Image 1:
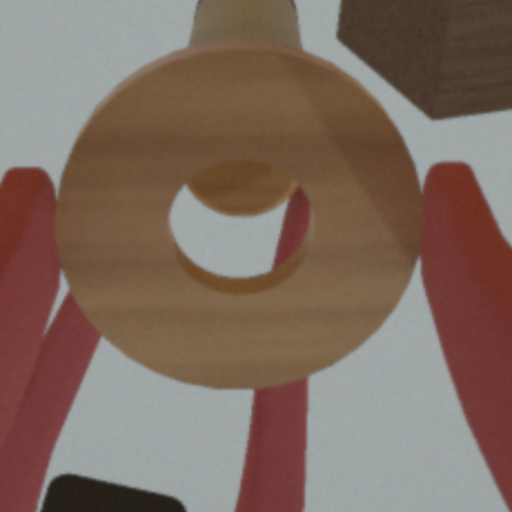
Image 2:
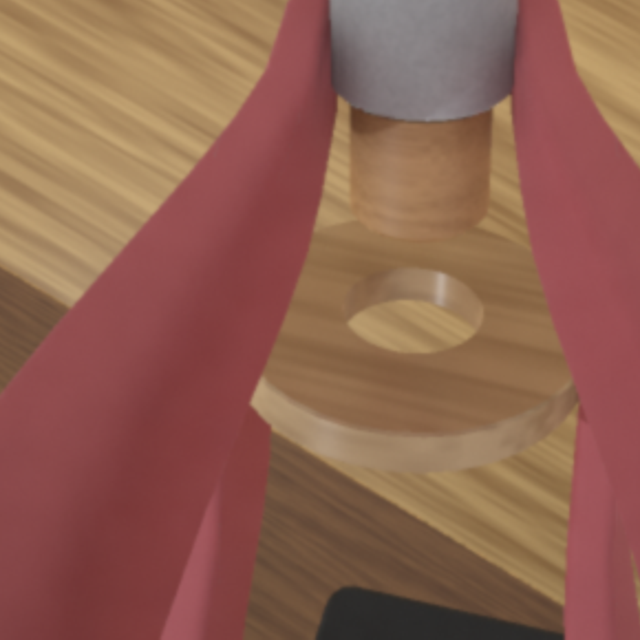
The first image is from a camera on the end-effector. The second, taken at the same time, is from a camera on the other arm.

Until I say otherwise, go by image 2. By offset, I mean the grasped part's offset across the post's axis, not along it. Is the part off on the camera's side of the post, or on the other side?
the camera's side
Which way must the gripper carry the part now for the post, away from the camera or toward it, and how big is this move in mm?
Away from the camera, 2.2 mm.
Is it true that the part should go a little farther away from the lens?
Yes
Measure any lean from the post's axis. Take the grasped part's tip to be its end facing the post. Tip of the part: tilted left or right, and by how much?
Right by 2.3°
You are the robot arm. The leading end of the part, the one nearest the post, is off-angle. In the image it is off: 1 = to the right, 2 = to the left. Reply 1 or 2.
1
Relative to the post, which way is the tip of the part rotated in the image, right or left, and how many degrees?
Right, 2.3 degrees
